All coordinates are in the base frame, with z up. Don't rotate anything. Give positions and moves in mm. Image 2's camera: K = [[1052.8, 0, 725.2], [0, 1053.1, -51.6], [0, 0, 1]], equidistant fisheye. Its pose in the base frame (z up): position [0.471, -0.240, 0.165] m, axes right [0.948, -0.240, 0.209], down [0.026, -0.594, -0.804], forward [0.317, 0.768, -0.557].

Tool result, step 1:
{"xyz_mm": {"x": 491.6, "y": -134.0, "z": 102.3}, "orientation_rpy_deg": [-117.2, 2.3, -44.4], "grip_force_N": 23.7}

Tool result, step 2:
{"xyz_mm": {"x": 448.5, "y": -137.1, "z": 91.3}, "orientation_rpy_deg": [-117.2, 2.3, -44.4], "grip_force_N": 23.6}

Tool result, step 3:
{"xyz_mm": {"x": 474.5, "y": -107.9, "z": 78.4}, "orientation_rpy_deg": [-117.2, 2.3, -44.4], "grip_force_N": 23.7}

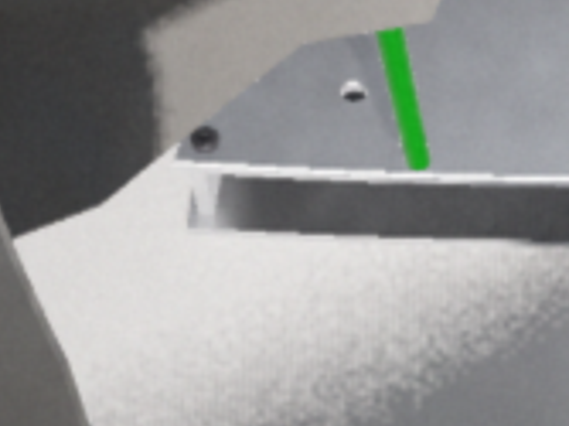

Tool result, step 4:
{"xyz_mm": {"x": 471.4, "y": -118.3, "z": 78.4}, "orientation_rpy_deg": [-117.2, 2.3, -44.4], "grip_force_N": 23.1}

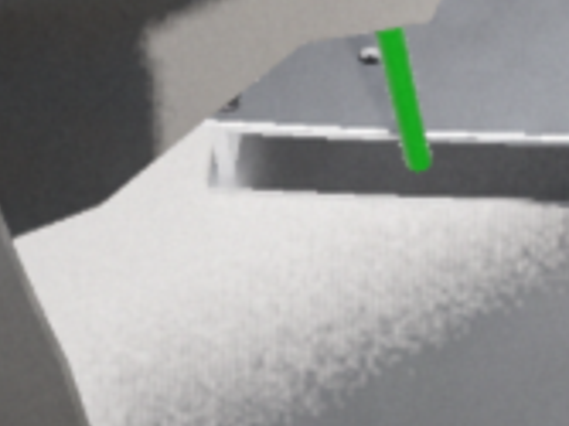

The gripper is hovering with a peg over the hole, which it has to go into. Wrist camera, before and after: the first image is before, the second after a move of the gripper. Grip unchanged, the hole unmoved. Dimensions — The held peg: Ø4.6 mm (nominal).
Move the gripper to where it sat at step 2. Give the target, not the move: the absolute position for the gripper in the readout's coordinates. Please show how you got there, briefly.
Now at {"x": 471.4, "y": -118.3, "z": 78.4}
Move by {"x": -22.9, "y": -18.8, "z": 12.9}
x: 471.4 - 22.9 = 448.5
y: -118.3 - 18.8 = -137.1
z: 78.4 + 12.9 = 91.3
Answer: {"x": 448.5, "y": -137.1, "z": 91.3}
